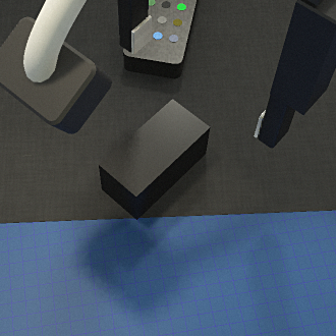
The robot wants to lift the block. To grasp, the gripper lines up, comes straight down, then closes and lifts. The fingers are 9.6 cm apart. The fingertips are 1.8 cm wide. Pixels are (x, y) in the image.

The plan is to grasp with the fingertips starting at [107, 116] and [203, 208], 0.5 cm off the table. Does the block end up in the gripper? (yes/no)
yes
